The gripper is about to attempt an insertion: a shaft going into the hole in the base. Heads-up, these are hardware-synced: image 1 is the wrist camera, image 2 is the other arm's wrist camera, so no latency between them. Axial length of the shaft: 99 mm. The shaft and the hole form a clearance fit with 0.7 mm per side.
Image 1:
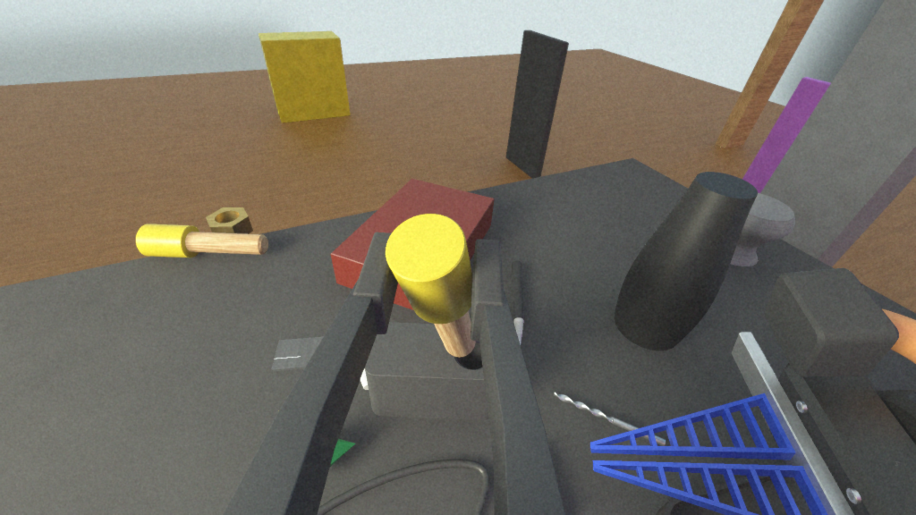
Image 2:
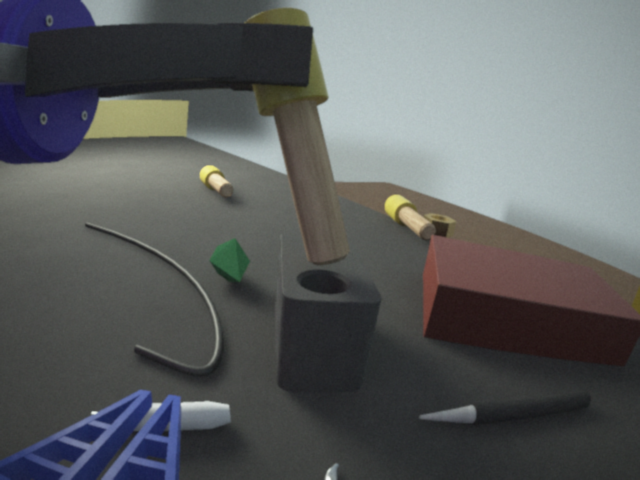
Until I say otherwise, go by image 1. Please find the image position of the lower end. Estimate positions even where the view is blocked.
[460, 342]
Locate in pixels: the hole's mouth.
[472, 353]
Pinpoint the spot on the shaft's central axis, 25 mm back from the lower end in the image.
[454, 326]
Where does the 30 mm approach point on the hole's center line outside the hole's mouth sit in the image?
[477, 318]
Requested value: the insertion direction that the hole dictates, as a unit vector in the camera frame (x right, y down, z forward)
[-0.04, 0.77, 0.64]
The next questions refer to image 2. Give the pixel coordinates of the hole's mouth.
[324, 281]
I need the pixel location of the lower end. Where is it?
[329, 259]
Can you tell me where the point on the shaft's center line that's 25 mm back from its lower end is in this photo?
[315, 198]
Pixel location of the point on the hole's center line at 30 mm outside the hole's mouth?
[333, 205]
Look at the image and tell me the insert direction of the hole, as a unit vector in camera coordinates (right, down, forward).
[-0.11, 0.94, 0.33]
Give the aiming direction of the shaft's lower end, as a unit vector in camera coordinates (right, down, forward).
[0.22, 0.96, 0.19]
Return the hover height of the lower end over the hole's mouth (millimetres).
6.0
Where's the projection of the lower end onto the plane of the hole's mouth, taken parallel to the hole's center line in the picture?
[328, 273]
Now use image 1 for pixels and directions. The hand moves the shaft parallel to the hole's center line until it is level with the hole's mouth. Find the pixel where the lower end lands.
[459, 349]
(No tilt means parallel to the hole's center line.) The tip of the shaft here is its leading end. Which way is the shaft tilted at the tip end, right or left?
Right
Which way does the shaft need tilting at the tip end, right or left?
Left
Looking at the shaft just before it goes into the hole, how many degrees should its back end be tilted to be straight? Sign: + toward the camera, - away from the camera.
-19°
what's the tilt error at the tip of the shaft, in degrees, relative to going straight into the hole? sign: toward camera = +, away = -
-19°
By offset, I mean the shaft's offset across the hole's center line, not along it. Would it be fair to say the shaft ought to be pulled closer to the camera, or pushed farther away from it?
pulled
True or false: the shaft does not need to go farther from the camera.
True
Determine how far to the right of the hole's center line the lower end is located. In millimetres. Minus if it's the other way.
-7.5
